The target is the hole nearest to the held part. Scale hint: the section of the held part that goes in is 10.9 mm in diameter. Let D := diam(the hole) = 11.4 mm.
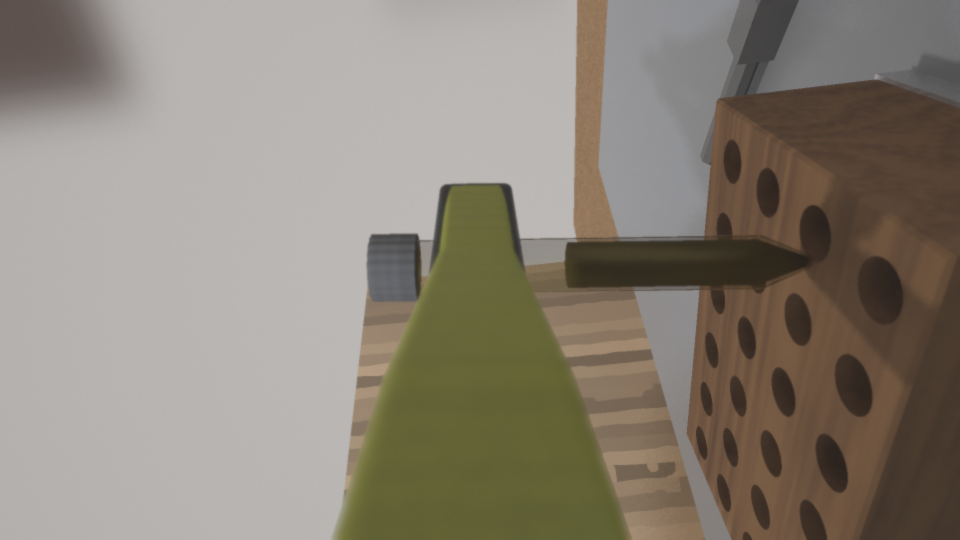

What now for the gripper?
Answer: Swing the held part's rear end 5.2° down in the image and 3.6° farther from the camera, pivoting on its leading end. Shift the held part 5.3 mm up in the image and 2.8 mm closer to the camera. Then slide it straight in.
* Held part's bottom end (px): (808, 261)
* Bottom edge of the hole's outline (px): (817, 262)
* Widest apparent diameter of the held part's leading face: 13 px
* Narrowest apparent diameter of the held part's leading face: 8 px
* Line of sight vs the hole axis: 62.5°

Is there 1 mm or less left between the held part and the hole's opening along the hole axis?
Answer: Yes
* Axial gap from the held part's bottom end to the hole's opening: 0.3 mm
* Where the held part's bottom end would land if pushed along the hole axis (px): (810, 261)
